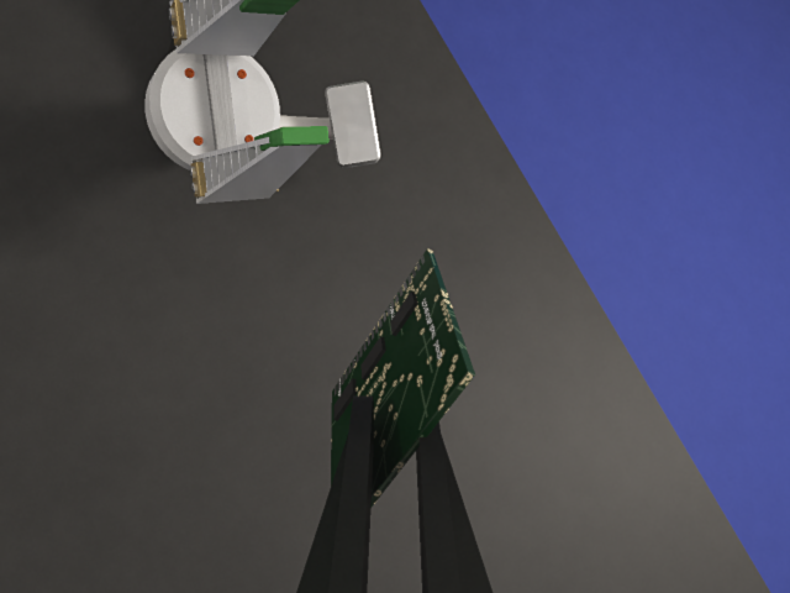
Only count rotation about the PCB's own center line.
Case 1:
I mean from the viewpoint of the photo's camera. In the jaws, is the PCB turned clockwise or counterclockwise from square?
Clockwise
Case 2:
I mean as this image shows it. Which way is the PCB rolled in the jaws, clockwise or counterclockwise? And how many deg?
31° clockwise
